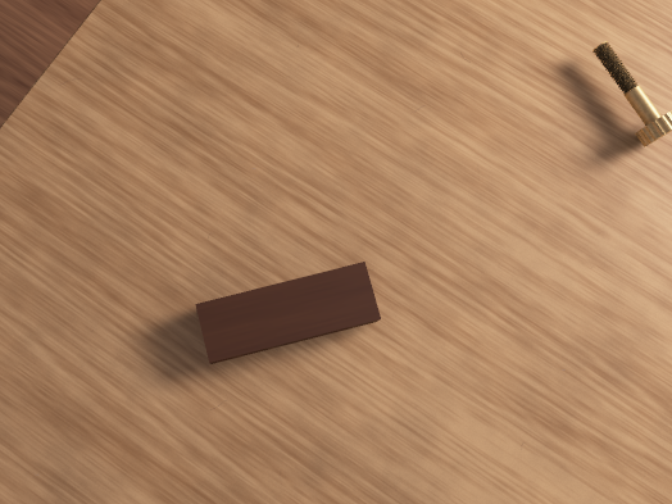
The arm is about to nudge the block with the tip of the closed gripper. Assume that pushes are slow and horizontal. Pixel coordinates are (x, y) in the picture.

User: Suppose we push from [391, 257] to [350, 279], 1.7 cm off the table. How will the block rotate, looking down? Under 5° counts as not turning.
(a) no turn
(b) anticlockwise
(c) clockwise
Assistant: a
